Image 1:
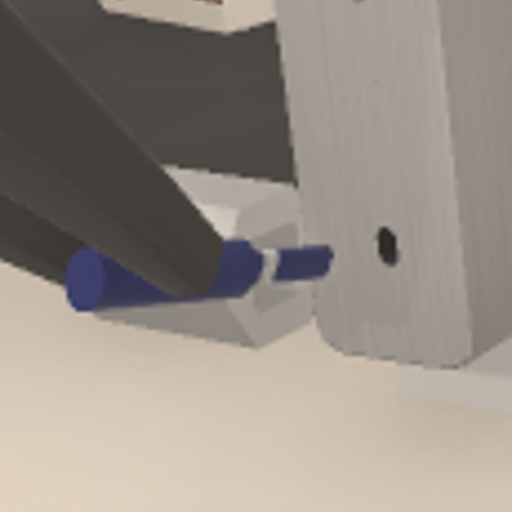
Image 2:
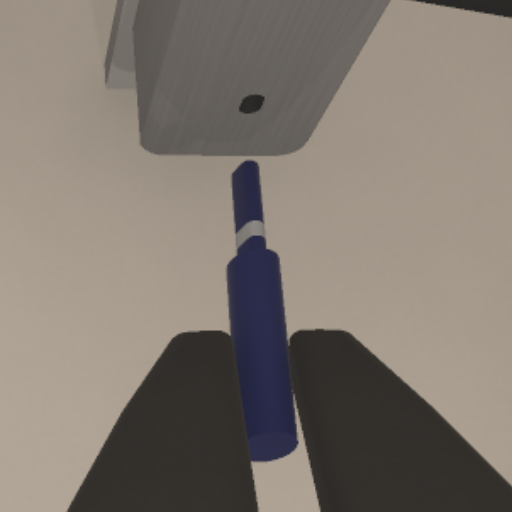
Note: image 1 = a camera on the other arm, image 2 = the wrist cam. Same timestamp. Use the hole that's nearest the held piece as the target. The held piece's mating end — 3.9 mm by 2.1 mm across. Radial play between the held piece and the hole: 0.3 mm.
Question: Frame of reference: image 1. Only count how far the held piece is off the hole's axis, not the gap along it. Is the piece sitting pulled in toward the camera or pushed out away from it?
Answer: Pushed out away from the camera, 1.2 mm.
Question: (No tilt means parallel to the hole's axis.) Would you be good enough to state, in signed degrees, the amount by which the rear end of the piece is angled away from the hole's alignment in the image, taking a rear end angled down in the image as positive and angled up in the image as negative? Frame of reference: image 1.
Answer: -15°
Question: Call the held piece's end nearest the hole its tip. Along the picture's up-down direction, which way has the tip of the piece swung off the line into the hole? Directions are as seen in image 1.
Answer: Downward
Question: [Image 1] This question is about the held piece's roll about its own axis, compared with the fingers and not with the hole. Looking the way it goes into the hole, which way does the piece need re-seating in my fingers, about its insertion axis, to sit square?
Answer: Counterclockwise
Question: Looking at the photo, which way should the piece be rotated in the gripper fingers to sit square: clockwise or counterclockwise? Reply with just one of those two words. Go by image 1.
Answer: counterclockwise
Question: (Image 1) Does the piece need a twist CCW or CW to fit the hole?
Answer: It needs a 23° twist CCW.
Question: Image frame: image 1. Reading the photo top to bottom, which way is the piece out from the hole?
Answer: Toward the top
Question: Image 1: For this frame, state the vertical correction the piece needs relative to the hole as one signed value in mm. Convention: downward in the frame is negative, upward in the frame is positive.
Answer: -1.8 mm
